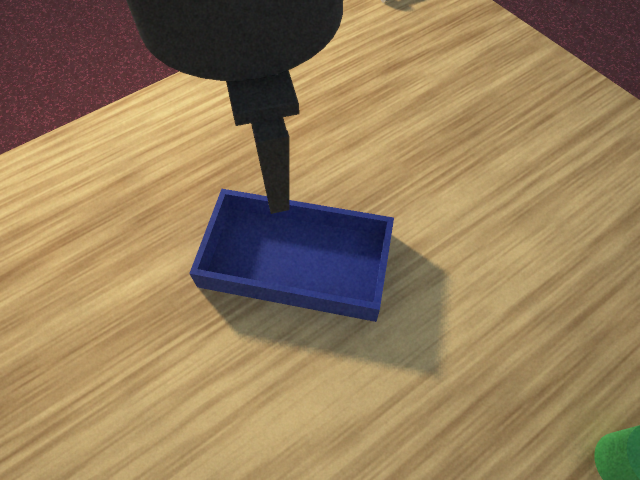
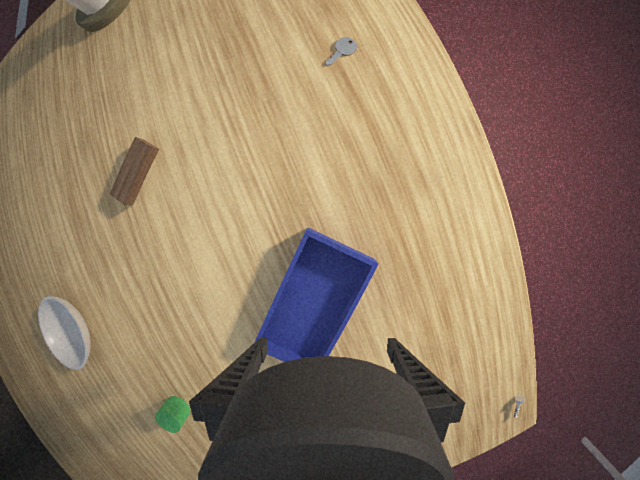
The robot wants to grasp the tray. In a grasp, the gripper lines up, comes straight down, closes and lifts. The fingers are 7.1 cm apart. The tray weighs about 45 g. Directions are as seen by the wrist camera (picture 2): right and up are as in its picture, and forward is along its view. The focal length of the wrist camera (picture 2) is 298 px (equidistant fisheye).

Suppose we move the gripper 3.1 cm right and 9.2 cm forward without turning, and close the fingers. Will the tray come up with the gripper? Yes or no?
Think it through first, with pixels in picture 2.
Open fingertips: [320, 309] and [398, 308]
Their height above the table: 1.0 cm
Way in: clear.
The fingers overlap it by 1.1 cm from their tips.
Width at the pads: 0.7 cm
Once gripped, the pads press on it head-on.
Weight: about 45 g
Center of mass: [312, 303], 3.3 cm horizontally from the middle of where it's gripped
The pads can hold that.
Answer: Yes

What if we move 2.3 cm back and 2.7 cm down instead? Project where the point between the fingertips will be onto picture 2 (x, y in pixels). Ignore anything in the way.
[328, 405]

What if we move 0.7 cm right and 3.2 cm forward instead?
[336, 329]
